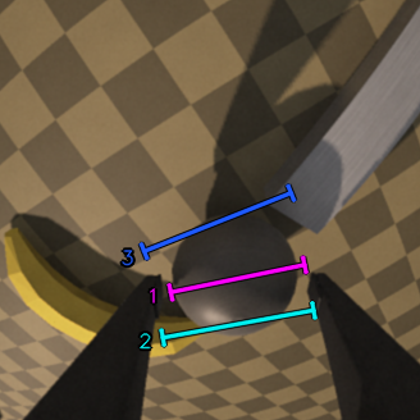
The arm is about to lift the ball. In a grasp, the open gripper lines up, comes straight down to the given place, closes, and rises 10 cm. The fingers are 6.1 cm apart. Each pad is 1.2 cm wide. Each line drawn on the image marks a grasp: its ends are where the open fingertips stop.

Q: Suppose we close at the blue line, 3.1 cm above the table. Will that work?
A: No
